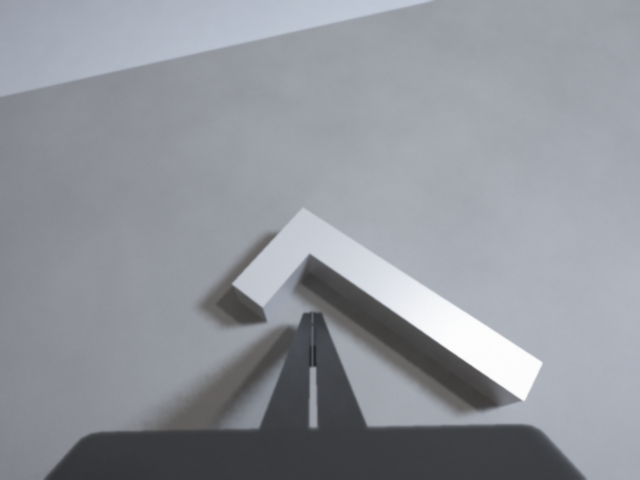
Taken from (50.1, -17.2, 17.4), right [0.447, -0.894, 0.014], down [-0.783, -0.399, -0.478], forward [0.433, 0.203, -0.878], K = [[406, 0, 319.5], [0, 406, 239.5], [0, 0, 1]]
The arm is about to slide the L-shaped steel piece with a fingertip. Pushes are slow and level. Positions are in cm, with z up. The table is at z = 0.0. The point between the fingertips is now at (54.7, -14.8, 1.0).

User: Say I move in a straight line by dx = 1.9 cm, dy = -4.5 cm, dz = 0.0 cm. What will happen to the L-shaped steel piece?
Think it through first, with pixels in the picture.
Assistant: The push goes from (312, 320) to (430, 328).
In the picture, it goes mostly right.
The center of mass is at (369, 296).
The push's line passes below the center of mass.
Pushing right, below the center of mass, turns it counterclockwise.
Answer: It slides, and turns counterclockwise by about 10° (seen from above).
